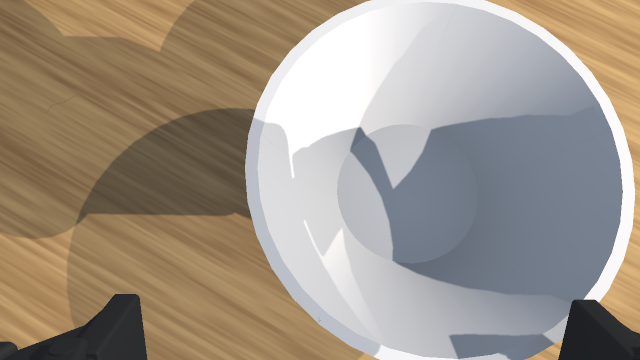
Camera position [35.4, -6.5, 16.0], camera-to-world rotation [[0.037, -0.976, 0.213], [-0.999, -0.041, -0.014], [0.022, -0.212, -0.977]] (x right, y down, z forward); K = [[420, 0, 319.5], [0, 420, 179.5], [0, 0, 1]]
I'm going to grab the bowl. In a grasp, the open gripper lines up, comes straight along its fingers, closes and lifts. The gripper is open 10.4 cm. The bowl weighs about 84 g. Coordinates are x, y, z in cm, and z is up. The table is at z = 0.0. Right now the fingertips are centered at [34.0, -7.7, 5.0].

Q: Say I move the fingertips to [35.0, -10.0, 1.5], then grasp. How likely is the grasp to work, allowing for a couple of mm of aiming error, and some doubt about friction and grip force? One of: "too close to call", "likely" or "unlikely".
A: unlikely

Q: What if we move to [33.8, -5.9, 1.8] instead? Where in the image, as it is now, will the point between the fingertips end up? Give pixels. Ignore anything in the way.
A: [288, 321]

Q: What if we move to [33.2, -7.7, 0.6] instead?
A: [342, 337]

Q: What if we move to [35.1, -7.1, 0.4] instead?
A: [327, 280]
